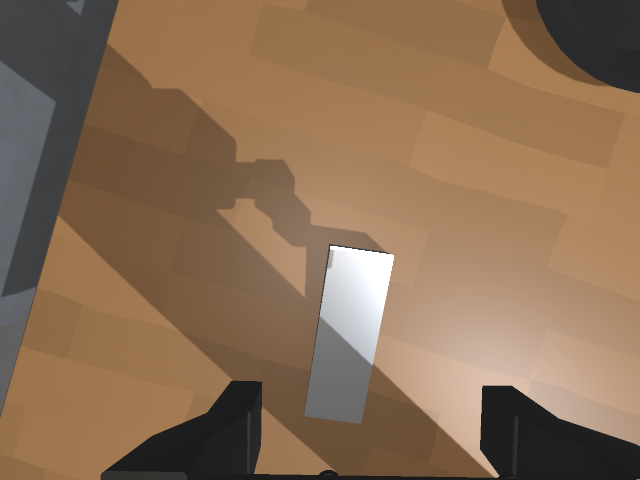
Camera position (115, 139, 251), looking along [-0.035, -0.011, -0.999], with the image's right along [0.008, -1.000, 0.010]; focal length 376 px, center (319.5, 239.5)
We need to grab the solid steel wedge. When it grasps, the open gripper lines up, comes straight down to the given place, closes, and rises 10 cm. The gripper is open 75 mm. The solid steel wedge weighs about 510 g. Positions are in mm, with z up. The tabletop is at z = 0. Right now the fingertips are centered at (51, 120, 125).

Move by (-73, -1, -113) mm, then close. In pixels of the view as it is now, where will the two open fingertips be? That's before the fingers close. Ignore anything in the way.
(287, 437) and (403, 438)

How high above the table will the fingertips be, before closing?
12 mm

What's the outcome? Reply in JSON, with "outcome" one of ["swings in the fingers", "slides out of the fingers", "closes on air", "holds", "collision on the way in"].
{"outcome": "closes on air"}

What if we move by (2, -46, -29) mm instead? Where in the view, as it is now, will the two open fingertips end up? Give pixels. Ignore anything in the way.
(381, 374) and (559, 377)

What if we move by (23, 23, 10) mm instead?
(182, 355) and (421, 359)

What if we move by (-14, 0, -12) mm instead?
(266, 433) and (466, 436)

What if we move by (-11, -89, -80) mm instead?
(442, 362) and (575, 365)

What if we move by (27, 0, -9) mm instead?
(265, 327) and (471, 331)

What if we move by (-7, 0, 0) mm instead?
(261, 432) and (480, 436)

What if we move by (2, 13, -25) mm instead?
(237, 379) and (421, 382)
